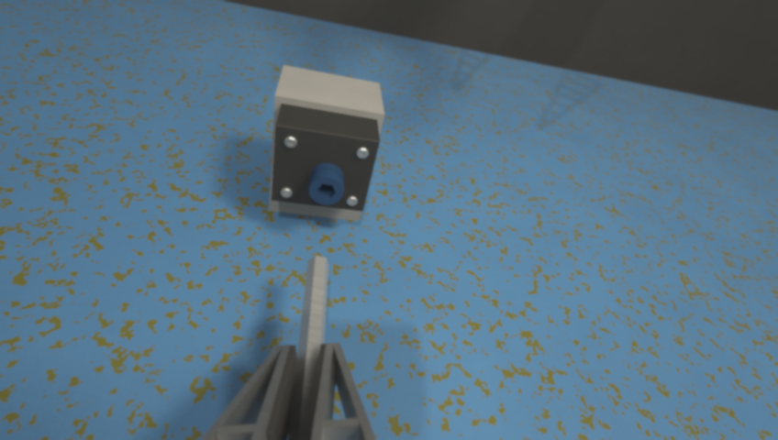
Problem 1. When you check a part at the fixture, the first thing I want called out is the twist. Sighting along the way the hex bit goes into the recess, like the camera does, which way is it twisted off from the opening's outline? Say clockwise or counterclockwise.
clockwise
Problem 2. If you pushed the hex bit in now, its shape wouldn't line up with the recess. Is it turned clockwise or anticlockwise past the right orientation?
It's turned clockwise past it.
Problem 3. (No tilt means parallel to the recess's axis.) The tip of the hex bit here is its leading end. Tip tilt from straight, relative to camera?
1.9° toward the camera.
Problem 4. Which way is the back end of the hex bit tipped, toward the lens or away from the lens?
Away from the lens
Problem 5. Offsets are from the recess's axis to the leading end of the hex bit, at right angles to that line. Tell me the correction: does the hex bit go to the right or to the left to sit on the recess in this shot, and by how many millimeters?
To the right, 1.4 millimeters
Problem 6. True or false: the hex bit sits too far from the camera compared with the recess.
True
